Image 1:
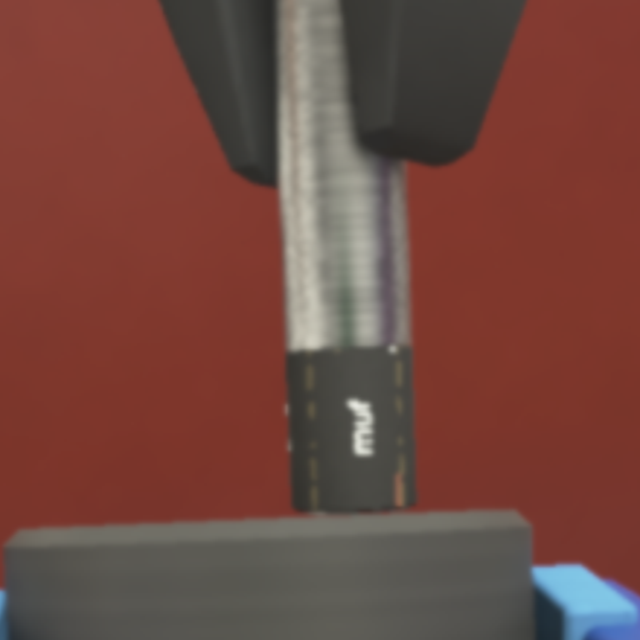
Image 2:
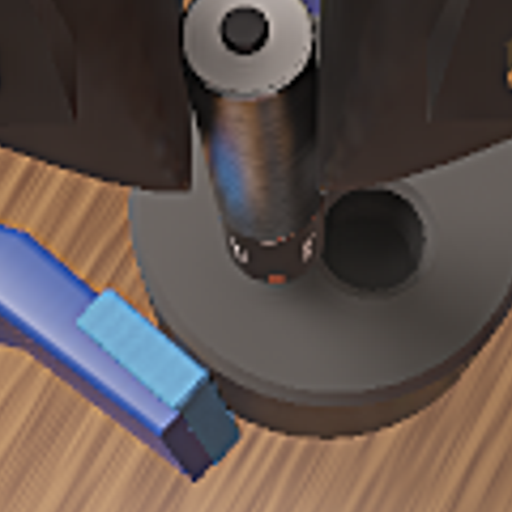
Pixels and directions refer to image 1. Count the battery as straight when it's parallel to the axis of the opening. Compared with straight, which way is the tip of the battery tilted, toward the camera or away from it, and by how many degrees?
Away from the camera, 5°

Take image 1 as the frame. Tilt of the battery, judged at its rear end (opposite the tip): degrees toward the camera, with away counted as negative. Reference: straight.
5°

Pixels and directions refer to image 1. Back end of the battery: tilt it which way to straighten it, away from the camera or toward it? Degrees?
Away from the camera, 5°

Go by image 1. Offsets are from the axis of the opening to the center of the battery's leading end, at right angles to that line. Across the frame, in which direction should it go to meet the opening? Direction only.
left

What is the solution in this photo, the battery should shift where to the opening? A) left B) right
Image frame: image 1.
A

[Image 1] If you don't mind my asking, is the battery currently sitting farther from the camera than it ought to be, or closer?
closer
